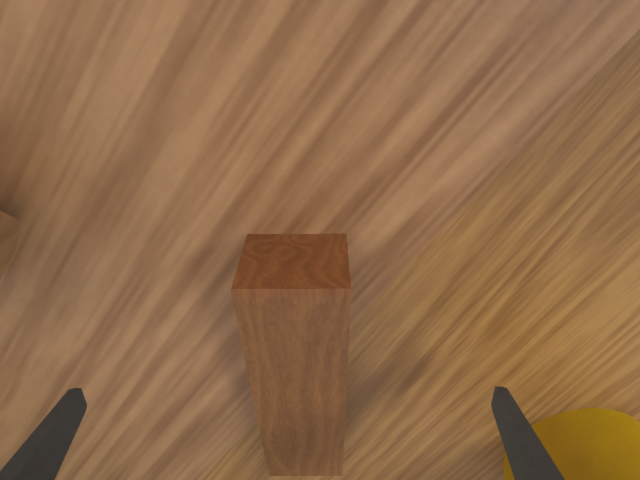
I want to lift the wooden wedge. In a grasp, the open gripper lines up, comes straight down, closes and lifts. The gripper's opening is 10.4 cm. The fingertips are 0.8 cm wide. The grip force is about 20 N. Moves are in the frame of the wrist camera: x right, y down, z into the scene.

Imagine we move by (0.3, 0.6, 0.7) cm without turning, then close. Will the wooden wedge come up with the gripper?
No.

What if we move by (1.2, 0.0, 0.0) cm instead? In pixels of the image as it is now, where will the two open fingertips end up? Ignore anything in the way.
(132, 396) and (541, 395)

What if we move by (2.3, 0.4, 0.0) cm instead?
(172, 413) and (582, 412)

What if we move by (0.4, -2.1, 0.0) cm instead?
(99, 314) and (509, 312)

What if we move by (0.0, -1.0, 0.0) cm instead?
(84, 356) and (492, 354)

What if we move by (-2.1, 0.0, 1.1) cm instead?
(29, 383) and (402, 382)
